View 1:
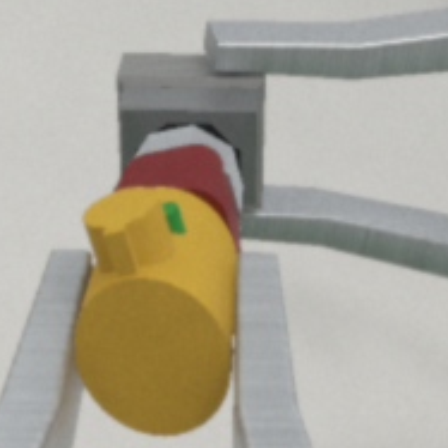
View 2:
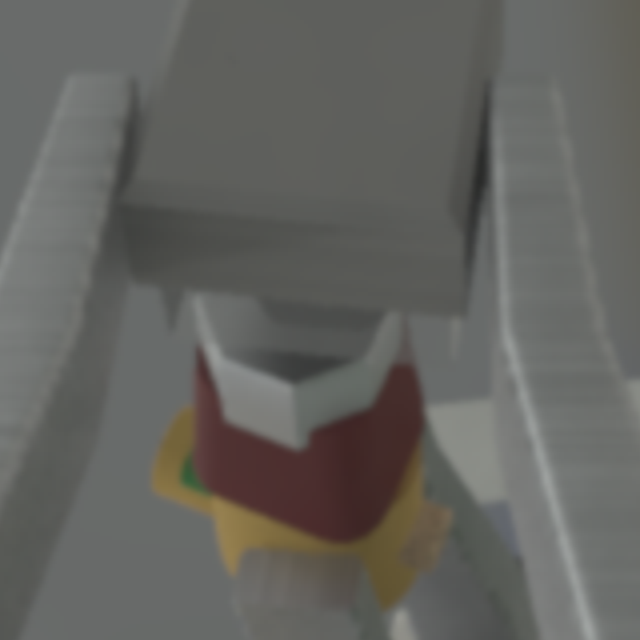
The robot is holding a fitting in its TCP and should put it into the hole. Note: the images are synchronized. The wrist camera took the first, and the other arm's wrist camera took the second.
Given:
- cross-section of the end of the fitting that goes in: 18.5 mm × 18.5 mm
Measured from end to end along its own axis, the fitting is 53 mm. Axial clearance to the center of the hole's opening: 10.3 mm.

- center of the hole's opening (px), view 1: (188, 170)
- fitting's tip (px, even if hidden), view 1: (185, 175)
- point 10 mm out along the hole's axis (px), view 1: (185, 197)
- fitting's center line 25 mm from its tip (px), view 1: (172, 248)
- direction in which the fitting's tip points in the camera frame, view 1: [0.02, -0.40, 0.92]
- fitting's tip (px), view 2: (297, 293)
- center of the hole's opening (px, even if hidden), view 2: (336, 235)
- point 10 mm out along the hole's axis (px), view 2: (343, 296)
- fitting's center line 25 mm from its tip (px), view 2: (309, 419)
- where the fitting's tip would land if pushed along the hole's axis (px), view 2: (288, 231)
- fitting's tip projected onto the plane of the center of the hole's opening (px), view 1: (188, 148)
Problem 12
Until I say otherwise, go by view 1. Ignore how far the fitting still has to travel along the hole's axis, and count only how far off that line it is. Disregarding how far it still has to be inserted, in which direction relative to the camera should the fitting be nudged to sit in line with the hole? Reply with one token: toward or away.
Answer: away
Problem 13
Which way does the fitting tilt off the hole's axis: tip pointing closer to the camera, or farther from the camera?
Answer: farther
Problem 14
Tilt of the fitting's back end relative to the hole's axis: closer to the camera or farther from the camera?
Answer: closer
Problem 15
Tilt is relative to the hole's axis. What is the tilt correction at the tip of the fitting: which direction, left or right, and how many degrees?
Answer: Left, 2°
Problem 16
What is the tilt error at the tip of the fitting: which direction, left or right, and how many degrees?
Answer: Right, 2°
